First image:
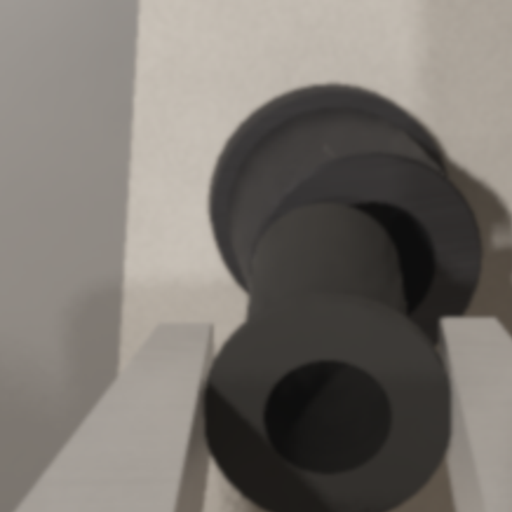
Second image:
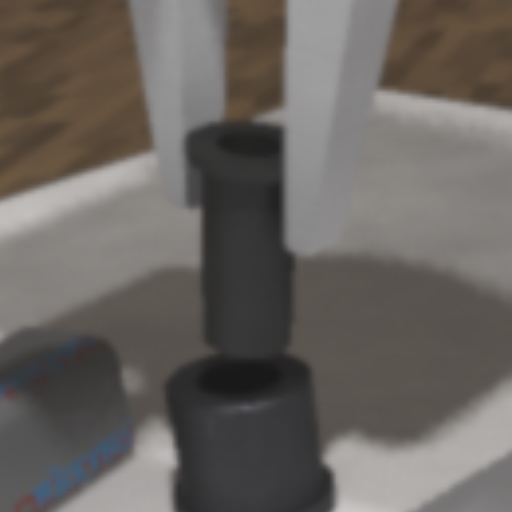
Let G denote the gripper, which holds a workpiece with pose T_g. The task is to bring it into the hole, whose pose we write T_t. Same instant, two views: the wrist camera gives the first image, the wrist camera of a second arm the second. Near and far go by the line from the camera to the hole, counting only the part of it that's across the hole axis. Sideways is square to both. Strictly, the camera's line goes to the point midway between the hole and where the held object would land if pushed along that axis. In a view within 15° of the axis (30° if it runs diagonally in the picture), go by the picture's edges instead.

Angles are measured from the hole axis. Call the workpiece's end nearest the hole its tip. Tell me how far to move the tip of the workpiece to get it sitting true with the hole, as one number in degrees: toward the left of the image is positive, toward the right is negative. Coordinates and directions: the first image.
9°
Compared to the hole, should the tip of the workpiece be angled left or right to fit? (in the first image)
Left.
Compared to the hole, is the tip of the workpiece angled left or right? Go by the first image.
Right.
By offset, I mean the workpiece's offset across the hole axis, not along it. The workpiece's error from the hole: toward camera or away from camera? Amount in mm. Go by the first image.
Toward camera, 6.3 mm.
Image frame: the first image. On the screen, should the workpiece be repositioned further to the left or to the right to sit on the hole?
It should be repositioned further to the right.
